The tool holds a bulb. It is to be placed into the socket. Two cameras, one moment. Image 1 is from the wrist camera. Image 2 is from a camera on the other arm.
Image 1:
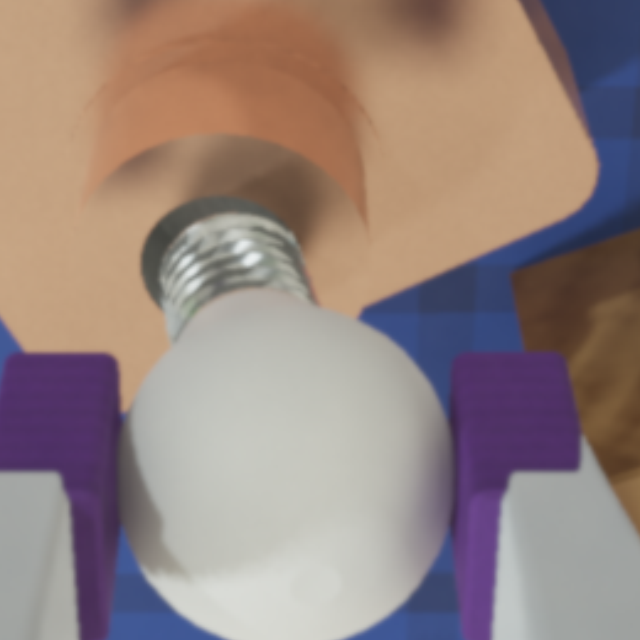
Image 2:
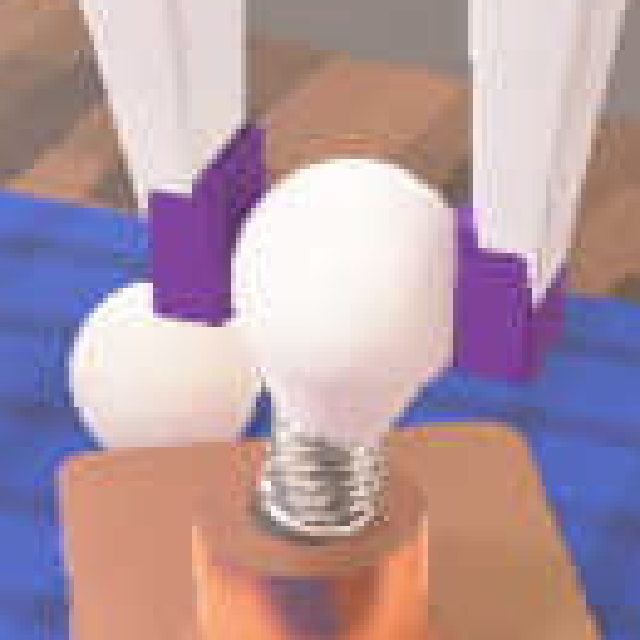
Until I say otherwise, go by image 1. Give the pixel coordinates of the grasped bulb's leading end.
(230, 273)
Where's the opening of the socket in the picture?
(221, 266)
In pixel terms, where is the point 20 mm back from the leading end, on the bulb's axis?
(264, 398)
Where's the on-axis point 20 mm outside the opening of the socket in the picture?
(214, 391)
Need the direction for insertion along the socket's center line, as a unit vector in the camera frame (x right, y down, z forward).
[0.00, -0.49, 0.87]
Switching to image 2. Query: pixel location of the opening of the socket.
(310, 508)
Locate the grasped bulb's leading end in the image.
(317, 501)
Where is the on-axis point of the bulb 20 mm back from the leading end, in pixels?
(341, 361)
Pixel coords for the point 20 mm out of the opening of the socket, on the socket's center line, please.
(306, 362)
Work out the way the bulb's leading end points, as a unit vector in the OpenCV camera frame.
[-0.21, 0.72, 0.66]
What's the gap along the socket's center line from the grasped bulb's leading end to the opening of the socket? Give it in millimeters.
1 mm
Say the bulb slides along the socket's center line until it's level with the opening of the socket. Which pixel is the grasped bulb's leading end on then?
(317, 510)
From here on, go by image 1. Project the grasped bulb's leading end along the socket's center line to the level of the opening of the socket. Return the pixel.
(231, 266)
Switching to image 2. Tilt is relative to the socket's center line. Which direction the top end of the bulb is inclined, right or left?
It is inclined to the right.
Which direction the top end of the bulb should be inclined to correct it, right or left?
It should be inclined to the left.
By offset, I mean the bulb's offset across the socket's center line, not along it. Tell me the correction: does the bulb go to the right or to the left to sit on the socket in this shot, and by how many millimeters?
To the left, 1 millimeter
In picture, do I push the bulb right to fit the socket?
No
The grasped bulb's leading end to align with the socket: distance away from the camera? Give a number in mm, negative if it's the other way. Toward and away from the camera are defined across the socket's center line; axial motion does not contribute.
0
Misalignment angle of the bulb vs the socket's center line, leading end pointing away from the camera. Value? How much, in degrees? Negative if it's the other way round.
3
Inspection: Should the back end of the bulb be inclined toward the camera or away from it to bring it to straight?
The back end should be inclined 3° away from the camera.
